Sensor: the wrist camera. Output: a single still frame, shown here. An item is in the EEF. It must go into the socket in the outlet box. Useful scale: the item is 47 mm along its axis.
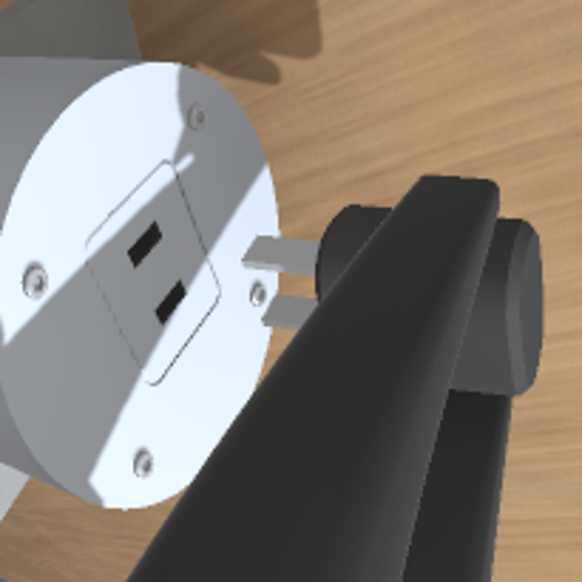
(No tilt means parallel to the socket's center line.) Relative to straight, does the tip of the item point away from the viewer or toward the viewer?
toward
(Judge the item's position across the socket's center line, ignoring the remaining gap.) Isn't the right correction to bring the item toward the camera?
Yes
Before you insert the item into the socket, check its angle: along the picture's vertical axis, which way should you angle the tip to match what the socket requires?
Up
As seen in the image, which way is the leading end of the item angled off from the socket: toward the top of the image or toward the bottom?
bottom
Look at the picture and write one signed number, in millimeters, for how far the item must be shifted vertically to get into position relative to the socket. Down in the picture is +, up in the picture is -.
+2 mm
